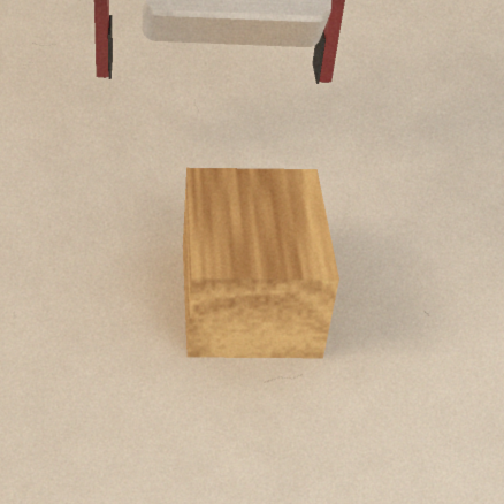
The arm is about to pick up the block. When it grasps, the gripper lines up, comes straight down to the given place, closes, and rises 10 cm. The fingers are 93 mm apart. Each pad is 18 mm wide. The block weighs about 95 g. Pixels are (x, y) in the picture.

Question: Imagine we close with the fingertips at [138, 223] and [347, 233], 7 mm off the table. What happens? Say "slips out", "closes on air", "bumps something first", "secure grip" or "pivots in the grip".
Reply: secure grip
